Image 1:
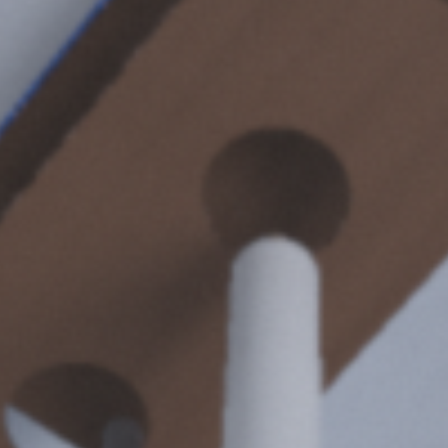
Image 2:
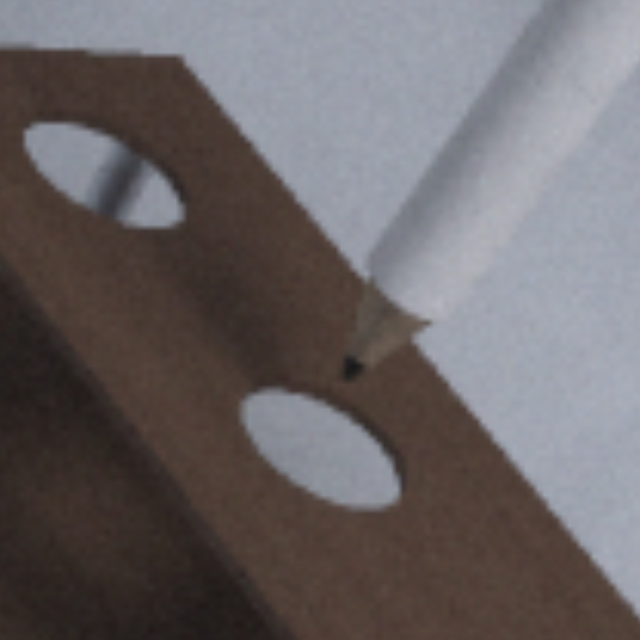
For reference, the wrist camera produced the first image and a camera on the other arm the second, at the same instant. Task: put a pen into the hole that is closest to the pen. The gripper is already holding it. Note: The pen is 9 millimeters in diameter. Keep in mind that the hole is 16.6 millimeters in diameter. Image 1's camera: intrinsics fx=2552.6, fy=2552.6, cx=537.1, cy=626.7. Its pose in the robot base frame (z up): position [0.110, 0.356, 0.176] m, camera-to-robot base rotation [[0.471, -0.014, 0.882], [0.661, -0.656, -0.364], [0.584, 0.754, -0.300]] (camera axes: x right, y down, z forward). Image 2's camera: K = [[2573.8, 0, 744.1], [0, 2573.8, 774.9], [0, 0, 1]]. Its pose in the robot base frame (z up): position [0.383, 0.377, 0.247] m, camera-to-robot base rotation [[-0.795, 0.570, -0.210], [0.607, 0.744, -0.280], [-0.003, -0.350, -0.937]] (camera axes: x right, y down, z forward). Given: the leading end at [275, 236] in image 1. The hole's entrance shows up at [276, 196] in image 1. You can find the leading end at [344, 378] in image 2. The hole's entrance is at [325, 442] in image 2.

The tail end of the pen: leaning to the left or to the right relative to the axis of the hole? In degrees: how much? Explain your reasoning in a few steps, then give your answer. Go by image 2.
Leading end at [344, 378]
30 mm back along its center line: [525, 123]
If it were straight, that would be at [508, 116]
The difference has a component of 18.3 px to the right
At about 12.22 px/mm, that's 18.3 / 12.22 = 1.5 mm
Its tail end leans asin(1.5 / 30) = 3° that way, so its leading end points to the left
Final answer: 3 degrees right

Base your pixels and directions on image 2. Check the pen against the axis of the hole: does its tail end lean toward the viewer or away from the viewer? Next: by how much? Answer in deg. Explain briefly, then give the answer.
If it were straight, the pen would be seen about 59° from end-on
It's seen about 61° from end-on
Its tail end leans 61 - 59 = 2° away from the viewer, so its leading end points toward the viewer
Final answer: 2 degrees away

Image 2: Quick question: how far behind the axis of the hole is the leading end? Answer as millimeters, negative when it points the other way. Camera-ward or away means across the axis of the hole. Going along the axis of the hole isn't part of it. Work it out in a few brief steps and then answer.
Image 2: leading end at [344, 378], hole at [325, 442]
Image 1: leading end at [275, 236], hole at [276, 196]
Let g be the gap along the axis, d the offset away from image 2's camera, and s the offset to the right in image 2
s ≈ -1.6 mm
In image 2 it looks 5.8 mm out along the axis: 0.84 g + 0.54 d = 5.8
In image 1 it looks -0.3 mm across the axis (right is positive): -0.99 d + 0.13 s = -0.3
Solving: g = 6.8 mm, d = 0.1 mm
Final answer: 0.1
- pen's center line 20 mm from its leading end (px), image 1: [274, 312]
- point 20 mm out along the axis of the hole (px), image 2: [429, 278]
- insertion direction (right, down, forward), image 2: [-0.54, 0.64, 0.54]
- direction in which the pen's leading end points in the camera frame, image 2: [-0.58, 0.64, 0.50]
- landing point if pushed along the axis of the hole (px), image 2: [310, 432]
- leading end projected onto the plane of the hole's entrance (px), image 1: [274, 209]
